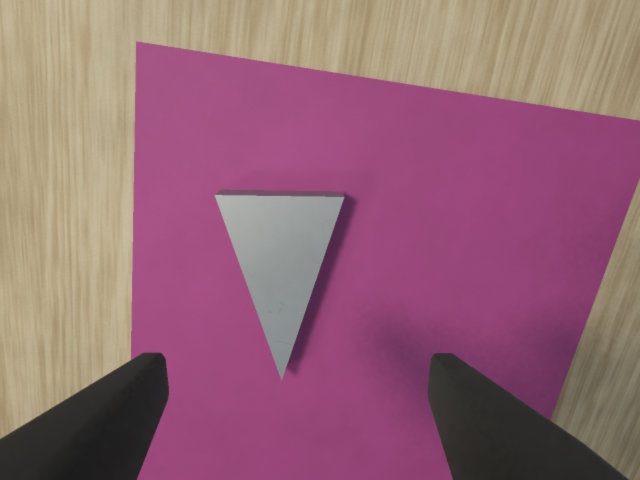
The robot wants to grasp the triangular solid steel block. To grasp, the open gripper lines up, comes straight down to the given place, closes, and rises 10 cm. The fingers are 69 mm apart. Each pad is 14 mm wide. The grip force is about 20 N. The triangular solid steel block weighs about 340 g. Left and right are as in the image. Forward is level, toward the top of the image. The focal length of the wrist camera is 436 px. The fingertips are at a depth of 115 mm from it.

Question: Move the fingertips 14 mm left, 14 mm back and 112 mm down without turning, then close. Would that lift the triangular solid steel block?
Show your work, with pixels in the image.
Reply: Open fingertips: [212, 268] and [346, 269]
Their height above the table: 9 mm
Way in: clear.
The fingers overlap it by 5 mm from their tips.
Width at the pads: 41 mm
Once gripped, the pads press on it about 15° from head-on.
Weight: about 340 g
Center of mass: [281, 258], 5 mm horizontally from the middle of where it's gripped
The pads can hold that.
Answer: Yes.

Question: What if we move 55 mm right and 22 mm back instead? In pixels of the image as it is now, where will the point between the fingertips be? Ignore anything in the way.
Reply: [494, 441]

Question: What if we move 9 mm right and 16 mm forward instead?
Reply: [334, 321]
